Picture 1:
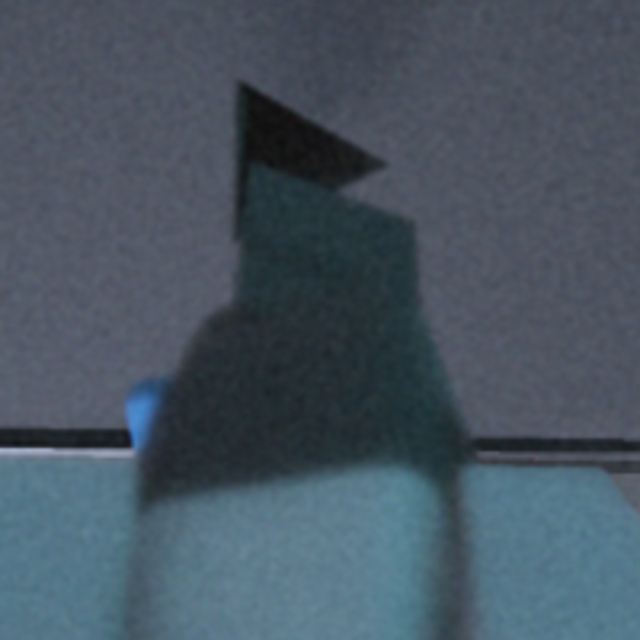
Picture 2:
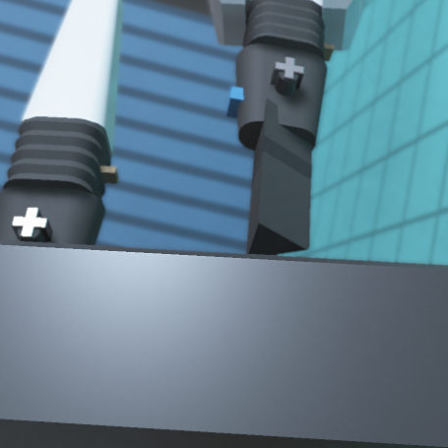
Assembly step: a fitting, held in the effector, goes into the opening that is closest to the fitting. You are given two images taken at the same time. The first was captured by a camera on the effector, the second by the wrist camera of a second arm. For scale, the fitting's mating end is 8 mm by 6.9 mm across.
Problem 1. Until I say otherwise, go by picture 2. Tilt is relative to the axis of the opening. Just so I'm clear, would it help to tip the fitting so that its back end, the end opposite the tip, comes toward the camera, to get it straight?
Yes
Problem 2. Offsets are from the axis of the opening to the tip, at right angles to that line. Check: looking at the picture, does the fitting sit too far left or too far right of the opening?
Too far right
